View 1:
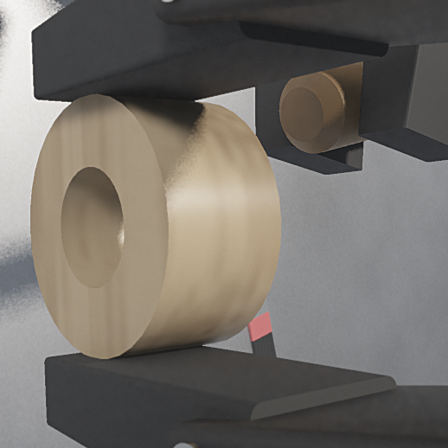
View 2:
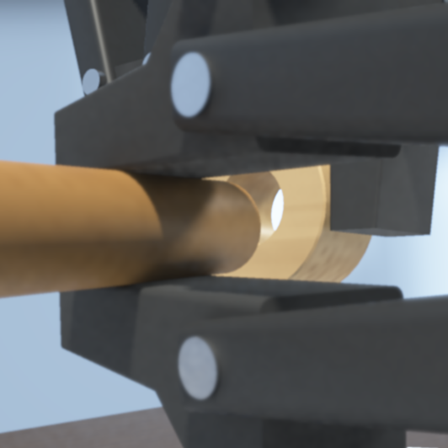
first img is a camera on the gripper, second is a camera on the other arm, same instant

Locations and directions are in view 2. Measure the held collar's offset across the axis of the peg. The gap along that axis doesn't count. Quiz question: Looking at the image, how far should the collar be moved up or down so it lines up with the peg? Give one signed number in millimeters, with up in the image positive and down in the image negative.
-3 mm

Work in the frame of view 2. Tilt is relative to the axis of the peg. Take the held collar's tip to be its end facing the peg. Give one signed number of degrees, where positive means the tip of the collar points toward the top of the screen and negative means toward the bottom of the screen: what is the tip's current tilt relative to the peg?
4

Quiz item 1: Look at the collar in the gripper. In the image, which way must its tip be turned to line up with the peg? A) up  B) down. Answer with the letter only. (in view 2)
B

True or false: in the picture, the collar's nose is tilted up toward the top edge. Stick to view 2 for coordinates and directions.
True

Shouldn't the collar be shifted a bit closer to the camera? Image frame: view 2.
Yes

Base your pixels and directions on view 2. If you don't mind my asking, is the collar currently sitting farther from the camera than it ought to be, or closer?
farther

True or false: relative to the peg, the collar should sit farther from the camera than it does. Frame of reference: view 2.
False

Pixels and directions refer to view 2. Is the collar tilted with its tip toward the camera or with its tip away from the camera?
It's tilted 12° with its tip away from the camera.

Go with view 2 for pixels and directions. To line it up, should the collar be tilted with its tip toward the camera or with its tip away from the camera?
Tilt it 12° with its tip toward the camera.
